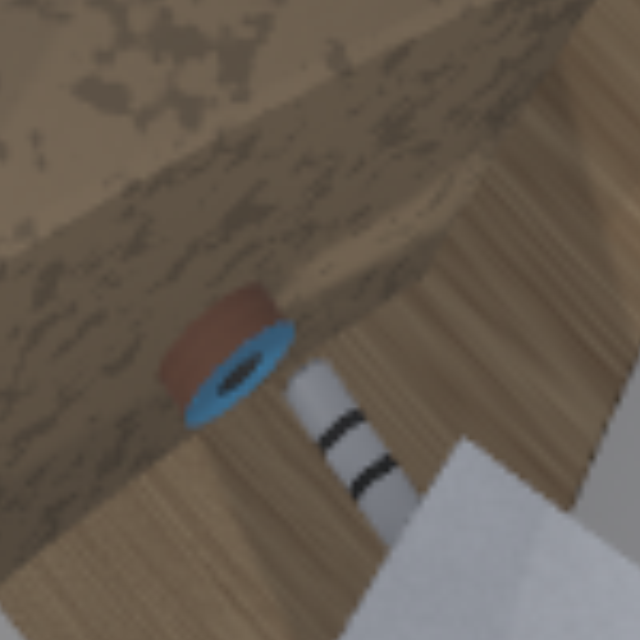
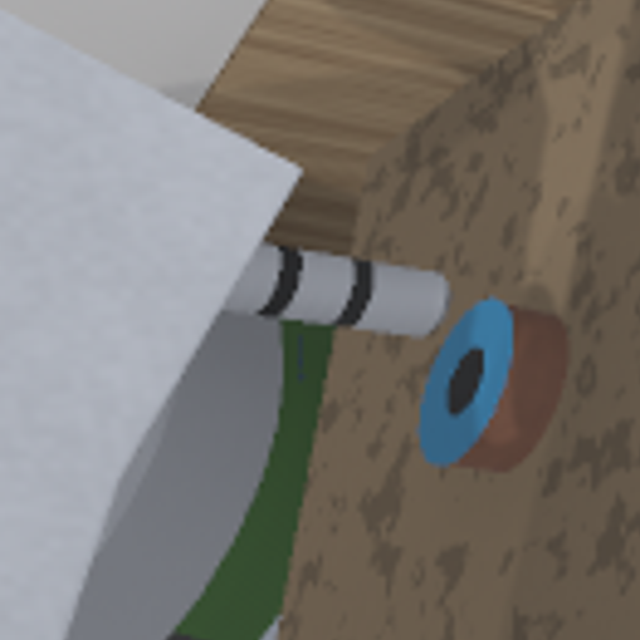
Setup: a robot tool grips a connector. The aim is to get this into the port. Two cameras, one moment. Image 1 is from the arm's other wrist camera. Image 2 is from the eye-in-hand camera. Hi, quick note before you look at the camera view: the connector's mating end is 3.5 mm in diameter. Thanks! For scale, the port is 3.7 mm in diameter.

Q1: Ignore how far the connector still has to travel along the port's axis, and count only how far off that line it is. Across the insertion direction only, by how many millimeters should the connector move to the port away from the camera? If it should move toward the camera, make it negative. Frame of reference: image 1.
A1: -2.0 mm
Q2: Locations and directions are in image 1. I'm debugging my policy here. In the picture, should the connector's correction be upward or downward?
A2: Downward
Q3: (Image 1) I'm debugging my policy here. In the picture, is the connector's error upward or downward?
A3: Upward
